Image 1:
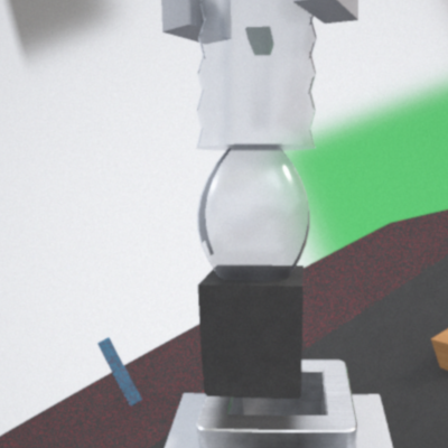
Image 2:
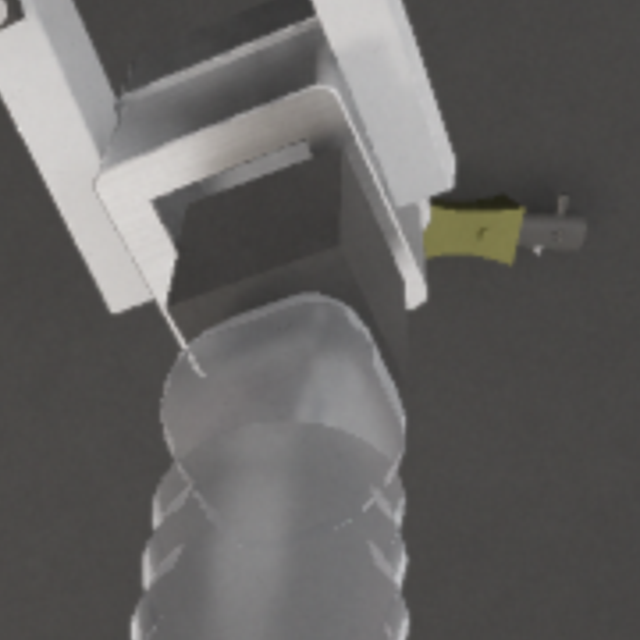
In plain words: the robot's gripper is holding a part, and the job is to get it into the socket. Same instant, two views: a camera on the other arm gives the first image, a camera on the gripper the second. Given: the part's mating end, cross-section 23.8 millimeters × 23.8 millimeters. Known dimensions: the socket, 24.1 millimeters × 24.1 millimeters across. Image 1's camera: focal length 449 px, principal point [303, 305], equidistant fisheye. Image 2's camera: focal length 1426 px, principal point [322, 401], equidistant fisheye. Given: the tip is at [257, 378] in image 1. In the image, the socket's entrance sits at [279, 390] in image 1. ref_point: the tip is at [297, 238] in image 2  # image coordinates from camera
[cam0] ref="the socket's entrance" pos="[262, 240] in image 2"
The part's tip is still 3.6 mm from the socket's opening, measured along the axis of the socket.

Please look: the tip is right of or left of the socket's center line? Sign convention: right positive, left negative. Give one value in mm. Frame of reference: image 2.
5.1
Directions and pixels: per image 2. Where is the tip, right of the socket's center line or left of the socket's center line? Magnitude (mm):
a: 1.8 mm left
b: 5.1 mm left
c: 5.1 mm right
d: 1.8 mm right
c
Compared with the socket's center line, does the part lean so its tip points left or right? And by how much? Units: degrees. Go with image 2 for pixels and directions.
Left, 0.5°
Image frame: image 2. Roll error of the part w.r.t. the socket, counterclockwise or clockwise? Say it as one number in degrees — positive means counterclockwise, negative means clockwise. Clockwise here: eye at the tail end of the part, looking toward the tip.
-0.2
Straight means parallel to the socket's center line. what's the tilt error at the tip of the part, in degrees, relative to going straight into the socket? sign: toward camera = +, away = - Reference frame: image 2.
+2.7°
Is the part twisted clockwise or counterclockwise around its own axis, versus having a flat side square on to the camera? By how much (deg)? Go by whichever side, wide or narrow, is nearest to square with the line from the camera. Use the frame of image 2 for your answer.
Counterclockwise, 27.5°
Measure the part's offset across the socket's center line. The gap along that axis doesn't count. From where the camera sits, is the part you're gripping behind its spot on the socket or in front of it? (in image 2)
In front
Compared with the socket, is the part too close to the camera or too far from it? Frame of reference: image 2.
Too close
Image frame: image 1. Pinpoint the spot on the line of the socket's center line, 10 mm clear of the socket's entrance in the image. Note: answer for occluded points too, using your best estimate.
[278, 356]
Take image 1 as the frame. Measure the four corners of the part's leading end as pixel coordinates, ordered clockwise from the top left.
[222, 360], [299, 362], [298, 398], [207, 396]
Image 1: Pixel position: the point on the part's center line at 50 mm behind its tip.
[255, 185]
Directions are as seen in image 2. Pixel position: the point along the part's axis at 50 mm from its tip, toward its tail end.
[281, 458]
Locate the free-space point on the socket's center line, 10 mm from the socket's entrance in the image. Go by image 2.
[257, 273]
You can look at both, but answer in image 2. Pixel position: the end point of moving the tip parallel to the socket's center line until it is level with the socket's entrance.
[299, 227]
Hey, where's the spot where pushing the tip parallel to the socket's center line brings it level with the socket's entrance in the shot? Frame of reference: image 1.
[257, 389]
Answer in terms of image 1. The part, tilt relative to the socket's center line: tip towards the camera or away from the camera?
Towards
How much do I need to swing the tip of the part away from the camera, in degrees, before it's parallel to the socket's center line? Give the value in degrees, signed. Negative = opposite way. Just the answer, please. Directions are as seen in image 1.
2.5
